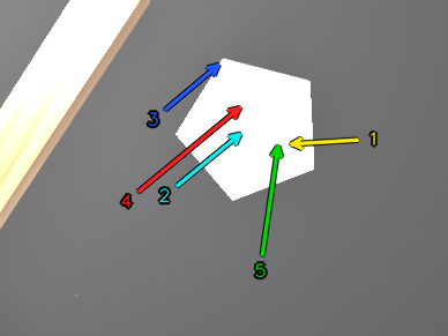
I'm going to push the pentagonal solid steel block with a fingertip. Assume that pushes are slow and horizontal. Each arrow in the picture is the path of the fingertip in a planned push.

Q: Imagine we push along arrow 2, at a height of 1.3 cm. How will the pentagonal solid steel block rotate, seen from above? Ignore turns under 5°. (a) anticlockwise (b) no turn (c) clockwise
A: b
